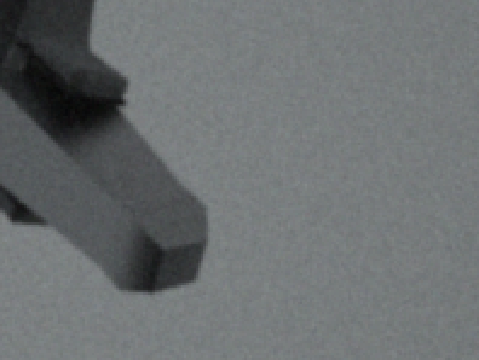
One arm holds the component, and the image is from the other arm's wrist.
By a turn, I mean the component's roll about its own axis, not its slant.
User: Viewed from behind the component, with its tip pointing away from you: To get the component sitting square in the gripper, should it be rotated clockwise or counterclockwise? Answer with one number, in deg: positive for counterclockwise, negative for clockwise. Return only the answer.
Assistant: 17
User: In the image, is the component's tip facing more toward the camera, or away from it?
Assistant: Toward
